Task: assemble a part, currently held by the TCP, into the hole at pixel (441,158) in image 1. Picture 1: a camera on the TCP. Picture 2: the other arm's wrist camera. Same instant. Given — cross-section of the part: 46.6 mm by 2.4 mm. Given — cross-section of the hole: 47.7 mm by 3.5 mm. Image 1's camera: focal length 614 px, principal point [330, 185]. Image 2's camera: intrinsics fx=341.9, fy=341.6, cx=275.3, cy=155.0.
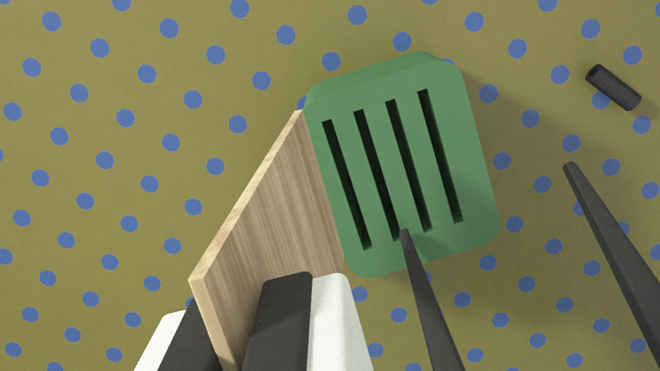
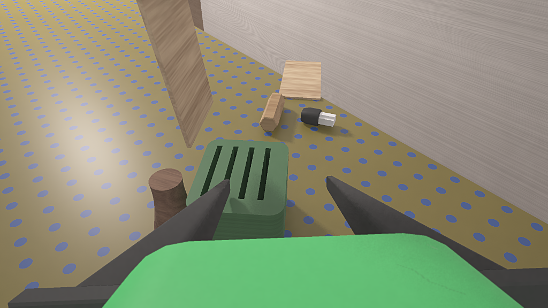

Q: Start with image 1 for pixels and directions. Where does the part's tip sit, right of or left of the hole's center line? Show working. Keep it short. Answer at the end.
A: Leading end at [320, 185], hole at [441, 158]
Gap along the axis ≈ 26.5 mm
Pushed straight in, it lands at [321, 163]
Its miss has a component of 119.1 px left
Scale that way ≈ 3.0 px/mm
Offset = 119.1 / 3.0 = 39.7 mm
Final answer: Left
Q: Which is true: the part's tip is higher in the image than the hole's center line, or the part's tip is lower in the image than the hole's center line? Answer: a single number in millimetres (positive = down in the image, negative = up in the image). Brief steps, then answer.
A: Leading end at [320, 185], hole at [441, 158]
Gap along the axis ≈ 26.5 mm
Pushed straight in, it lands at [321, 163]
Its miss has a component of 5.5 px down in the image
Scale that way ≈ 2.91 px/mm
Offset = 5.5 / 2.91 = 1.9 mm
Final answer: +1.9
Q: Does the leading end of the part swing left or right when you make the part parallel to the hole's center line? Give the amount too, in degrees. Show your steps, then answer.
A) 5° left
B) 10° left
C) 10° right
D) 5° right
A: Leading end at [320, 185]
50 mm back along its center line: [296, 264]
If it were straight, that would be at [317, 250]
The difference has a component of 20.6 px left
At about 4.64 px/mm, that's 20.6 / 4.64 = 4.4 mm
Its tail end leans asin(4.4 / 50) = 5° that way, so its leading end points right
Final answer: A
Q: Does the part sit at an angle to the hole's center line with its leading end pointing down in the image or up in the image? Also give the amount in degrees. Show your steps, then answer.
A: Leading end at [320, 185]
50 mm back along its center line: [296, 264]
If it were straight, that would be at [317, 250]
The difference has a component of 14.5 px down in the image
At about 4.31 px/mm, that's 14.5 / 4.31 = 3.4 mm
Its tail end leans asin(3.4 / 50) = 4° that way, so its leading end points up in the image
Final answer: 4° up
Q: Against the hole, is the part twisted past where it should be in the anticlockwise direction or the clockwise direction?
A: clockwise
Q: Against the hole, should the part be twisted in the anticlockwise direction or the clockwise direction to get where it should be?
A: anticlockwise
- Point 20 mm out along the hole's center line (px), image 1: [452, 173]
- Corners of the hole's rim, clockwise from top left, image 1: [416, 91], [427, 88], [463, 221], [454, 224]
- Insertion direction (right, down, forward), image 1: [0.00, -0.28, 0.96]
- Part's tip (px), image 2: [201, 123]
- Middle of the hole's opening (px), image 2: [264, 171]
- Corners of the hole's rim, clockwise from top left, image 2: [265, 148], [270, 148], [263, 200], [257, 199]
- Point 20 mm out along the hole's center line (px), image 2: [264, 145]
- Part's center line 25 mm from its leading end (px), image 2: [190, 85]
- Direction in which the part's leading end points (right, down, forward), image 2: [0.10, 0.76, 0.64]
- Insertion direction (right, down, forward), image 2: [-0.01, 0.78, 0.62]
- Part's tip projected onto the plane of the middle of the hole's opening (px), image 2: [206, 157]
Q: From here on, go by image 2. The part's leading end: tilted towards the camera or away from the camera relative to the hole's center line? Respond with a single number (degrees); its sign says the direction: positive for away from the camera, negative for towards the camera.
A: +1
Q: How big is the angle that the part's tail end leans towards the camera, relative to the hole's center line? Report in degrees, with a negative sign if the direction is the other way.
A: +1
